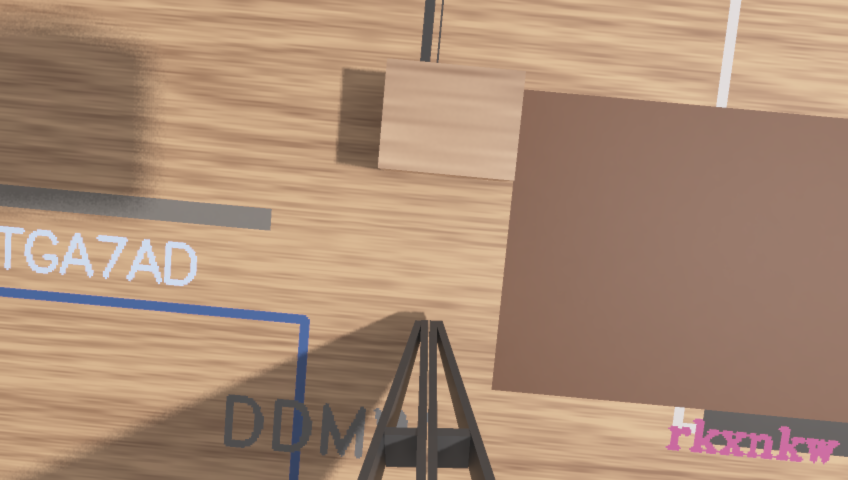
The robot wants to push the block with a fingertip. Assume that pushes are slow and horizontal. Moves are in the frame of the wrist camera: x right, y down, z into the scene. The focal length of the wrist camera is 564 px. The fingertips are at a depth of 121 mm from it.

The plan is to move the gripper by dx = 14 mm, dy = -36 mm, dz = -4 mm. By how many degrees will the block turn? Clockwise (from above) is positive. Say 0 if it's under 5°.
-20
